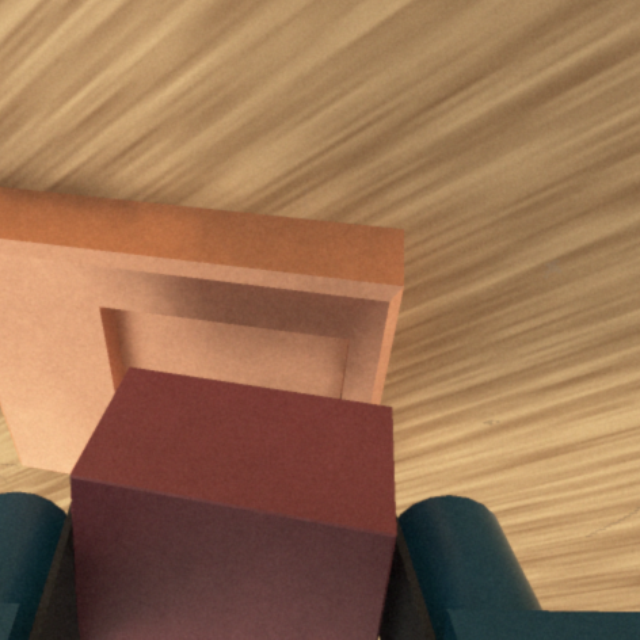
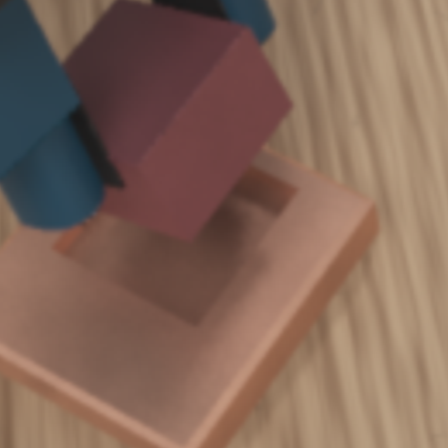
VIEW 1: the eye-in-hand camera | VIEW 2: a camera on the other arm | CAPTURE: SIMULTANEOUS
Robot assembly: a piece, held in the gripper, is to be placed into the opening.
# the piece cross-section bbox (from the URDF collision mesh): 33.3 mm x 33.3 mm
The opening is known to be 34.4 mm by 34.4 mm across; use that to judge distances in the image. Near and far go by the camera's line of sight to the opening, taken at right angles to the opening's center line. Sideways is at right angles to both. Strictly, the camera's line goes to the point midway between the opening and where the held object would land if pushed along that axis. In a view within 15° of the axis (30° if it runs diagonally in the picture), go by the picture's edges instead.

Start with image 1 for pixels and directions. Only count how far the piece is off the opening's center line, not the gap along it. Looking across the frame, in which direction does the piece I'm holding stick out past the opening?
To the right.

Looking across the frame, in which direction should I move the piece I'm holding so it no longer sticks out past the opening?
To the left.

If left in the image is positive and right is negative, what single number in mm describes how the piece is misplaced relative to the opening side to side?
-6 mm

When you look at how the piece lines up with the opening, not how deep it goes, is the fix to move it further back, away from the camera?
Yes

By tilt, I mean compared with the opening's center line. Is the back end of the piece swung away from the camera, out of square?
No

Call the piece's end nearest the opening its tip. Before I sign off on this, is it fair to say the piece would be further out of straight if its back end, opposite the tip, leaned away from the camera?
No

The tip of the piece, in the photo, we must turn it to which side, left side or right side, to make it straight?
left

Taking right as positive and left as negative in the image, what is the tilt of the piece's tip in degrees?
3°

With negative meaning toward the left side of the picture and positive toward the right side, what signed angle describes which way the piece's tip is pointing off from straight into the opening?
+3°
